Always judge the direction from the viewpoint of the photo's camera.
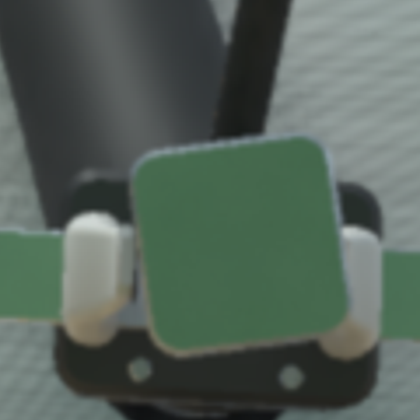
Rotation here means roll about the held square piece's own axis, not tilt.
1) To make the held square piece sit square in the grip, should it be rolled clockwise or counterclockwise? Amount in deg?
clockwise, 10 degrees
